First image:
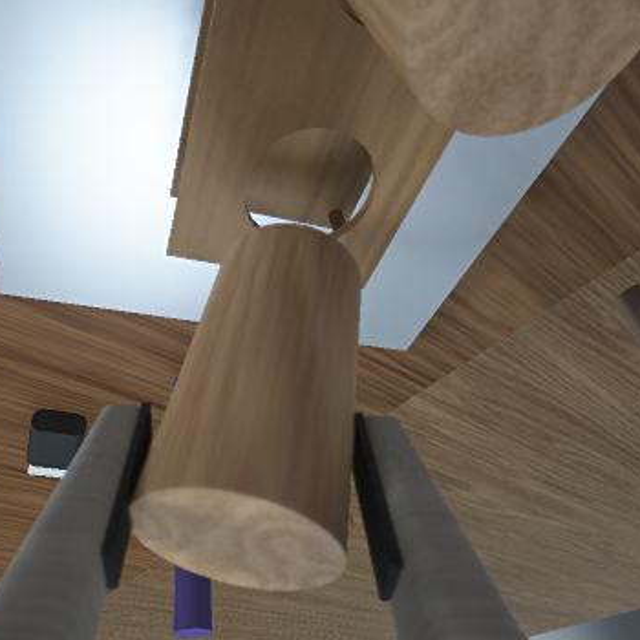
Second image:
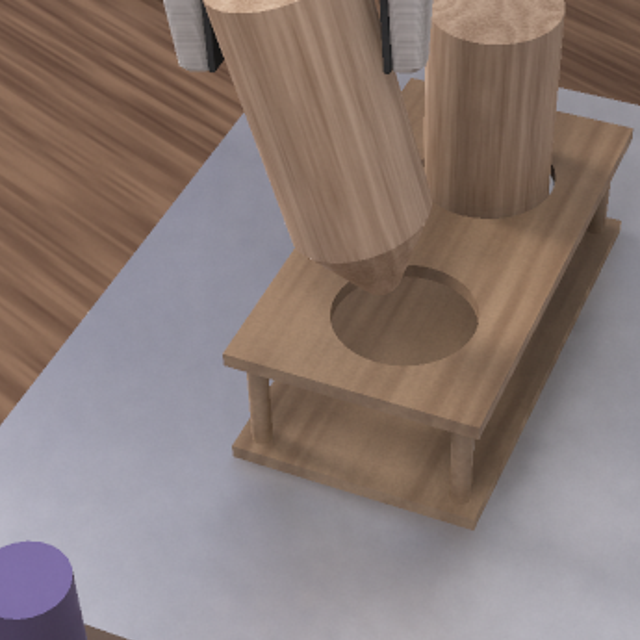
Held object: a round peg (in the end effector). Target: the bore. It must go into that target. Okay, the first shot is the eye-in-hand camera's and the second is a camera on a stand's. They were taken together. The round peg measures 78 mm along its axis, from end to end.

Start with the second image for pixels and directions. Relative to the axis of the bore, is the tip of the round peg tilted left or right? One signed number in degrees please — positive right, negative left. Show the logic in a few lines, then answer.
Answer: Tip at (383, 284)
50 mm back along its center line: (320, 93)
If it were straight, that would be at (382, 95)
The difference has a component of 63.1 px left
At about 4.98 px/mm, that's 63.1 / 4.98 = 12.7 mm
Its rear end leans asin(12.7 / 50) = 15° that way, so its tip points right
Answer: 15

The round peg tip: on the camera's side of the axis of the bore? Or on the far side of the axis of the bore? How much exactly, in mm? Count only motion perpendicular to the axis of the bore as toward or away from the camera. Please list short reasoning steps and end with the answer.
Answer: The second image: tip at (383, 284), bore at (404, 313)
The first image: tip at (298, 237), bore at (309, 193)
Let g be the gap along the axis, d the offset away from the second image's camera, and s the offset to the right in the second image
s ≈ -4.7 mm
In the second image it looks 6.5 mm out along the axis: 0.74 g + 0.68 d + 0.01 s = 6.5
In the first image it looks 9.1 mm out along the axis: 0.55 g - 0.82 d + 0.19 s = 9.1
Solving: g = 12.4 mm, d = -3.9 mm
Answer: 3.9 mm to the camera's side

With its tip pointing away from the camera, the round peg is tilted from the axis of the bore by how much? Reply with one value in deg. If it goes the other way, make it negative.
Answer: -4
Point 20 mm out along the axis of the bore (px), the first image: (323, 240)
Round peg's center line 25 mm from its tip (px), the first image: (285, 302)
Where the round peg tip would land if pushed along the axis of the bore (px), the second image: (383, 325)
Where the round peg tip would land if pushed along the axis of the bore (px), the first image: (292, 209)

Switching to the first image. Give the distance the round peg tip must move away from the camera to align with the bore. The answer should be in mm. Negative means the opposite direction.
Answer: -2.9
